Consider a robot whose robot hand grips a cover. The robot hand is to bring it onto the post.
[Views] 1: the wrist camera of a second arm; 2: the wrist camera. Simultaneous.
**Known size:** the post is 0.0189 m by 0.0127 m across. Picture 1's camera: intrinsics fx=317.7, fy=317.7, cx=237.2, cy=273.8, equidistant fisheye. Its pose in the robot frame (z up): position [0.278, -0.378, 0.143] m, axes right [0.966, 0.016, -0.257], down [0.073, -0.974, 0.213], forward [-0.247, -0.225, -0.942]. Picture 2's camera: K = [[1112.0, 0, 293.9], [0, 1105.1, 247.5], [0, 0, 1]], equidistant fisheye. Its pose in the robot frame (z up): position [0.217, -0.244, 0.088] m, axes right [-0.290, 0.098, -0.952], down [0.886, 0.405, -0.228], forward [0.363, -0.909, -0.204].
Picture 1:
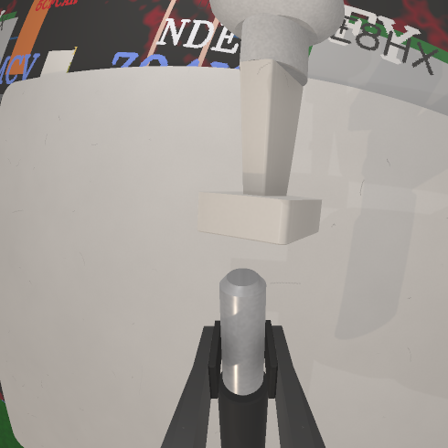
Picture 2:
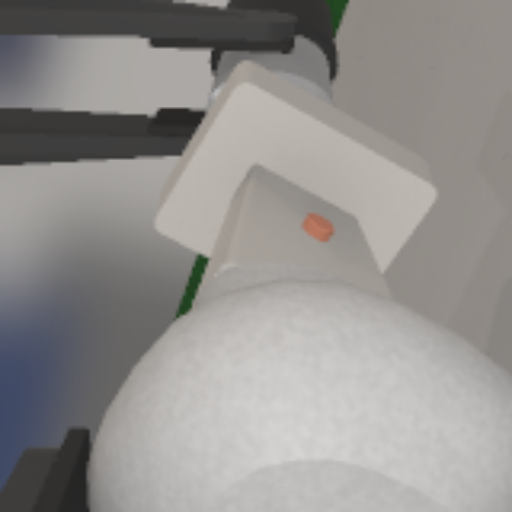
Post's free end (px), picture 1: [242, 276]
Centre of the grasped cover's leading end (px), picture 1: [263, 231]
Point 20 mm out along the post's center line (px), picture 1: [242, 201]
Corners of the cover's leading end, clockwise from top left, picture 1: [194, 231], [249, 221], [319, 232], [284, 246]
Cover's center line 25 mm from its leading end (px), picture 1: [270, 137]
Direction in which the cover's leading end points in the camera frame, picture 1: [-0.07, 0.96, 0.29]
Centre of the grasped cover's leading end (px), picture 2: [293, 179]
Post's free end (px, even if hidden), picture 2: [270, 116]
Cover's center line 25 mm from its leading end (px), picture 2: [299, 263]
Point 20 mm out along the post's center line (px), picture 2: [267, 158]
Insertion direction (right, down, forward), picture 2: [0.00, -0.38, 0.93]
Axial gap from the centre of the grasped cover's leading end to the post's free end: 12 mm
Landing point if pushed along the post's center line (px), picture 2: [293, 154]
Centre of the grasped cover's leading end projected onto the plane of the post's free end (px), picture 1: [262, 272]

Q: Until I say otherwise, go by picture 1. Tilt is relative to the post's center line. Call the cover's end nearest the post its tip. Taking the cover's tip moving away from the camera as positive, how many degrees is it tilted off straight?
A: -2°

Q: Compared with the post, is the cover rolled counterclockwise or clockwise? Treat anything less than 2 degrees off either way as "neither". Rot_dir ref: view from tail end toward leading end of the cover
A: Clockwise

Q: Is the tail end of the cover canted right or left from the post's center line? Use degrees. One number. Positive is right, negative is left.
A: +4

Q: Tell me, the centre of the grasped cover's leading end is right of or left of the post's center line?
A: Right

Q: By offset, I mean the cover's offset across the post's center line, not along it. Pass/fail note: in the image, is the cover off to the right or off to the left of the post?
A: Off to the right

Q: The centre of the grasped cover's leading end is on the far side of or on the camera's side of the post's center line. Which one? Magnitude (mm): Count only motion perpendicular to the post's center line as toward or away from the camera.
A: 4 mm to the far side

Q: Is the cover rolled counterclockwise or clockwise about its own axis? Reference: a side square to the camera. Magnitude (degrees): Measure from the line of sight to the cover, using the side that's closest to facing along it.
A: 24 degrees clockwise
